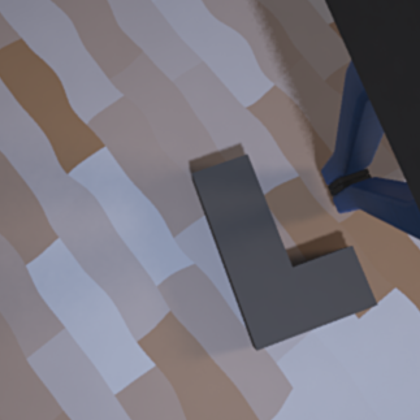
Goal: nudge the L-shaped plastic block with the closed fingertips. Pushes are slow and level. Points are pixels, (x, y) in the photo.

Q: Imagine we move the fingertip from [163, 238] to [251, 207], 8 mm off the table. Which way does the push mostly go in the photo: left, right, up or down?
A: right

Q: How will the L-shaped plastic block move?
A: It slides, and turns clockwise by about 25° (seen from above).
